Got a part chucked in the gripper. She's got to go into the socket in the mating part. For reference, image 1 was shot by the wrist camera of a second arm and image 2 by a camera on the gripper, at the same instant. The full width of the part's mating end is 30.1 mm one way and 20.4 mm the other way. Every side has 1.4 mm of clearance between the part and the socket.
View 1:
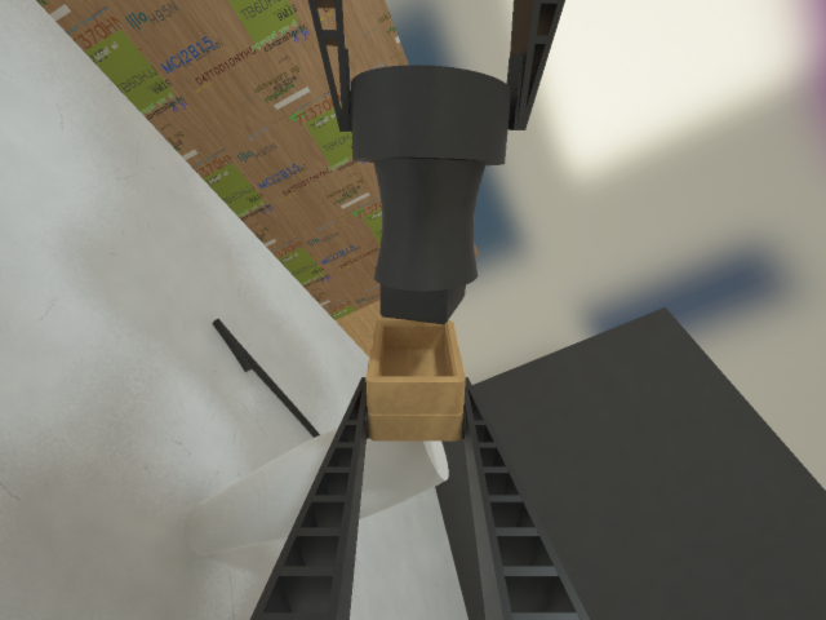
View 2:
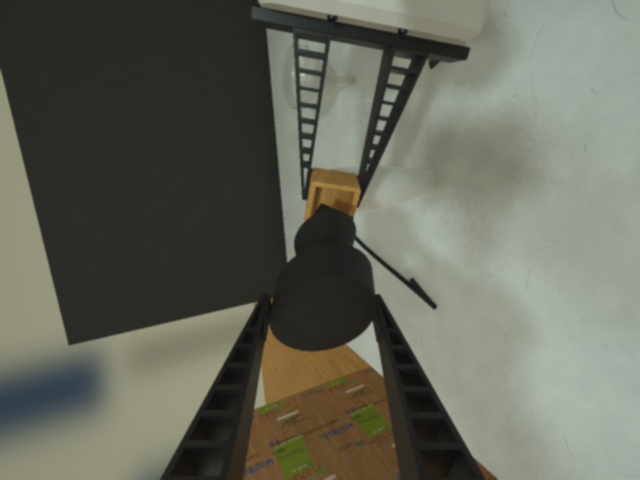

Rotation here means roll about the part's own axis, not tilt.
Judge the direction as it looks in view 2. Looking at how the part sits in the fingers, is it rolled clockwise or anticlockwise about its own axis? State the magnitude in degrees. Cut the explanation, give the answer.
Clockwise, 26°
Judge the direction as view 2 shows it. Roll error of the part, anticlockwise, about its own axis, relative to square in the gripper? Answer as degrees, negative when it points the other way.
-26
